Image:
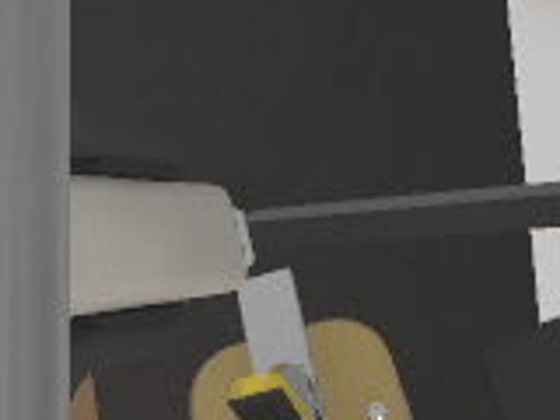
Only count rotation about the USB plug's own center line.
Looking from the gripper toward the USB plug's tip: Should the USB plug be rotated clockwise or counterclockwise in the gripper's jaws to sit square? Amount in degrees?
15 degrees clockwise
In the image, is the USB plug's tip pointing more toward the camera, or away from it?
Away
